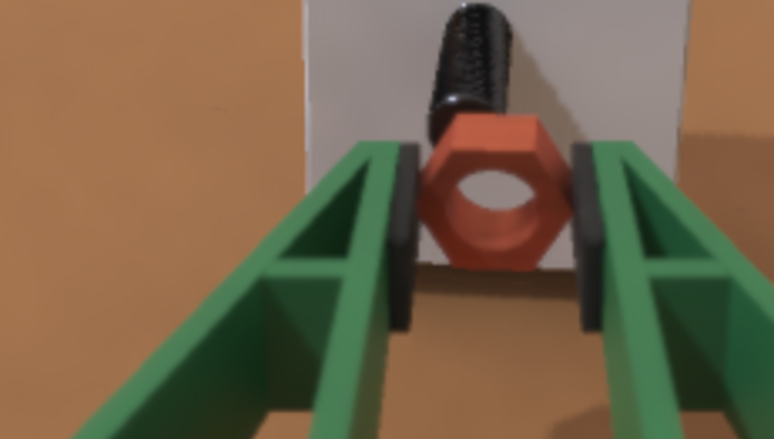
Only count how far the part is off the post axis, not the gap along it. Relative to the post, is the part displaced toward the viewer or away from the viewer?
Away from the viewer

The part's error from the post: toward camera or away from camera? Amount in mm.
Away from camera, 1.3 mm.

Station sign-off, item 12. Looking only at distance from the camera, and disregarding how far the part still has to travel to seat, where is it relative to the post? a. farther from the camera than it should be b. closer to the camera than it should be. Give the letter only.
a

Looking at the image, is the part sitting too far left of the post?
No

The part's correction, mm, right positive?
-3.6 mm

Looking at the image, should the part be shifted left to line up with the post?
Yes
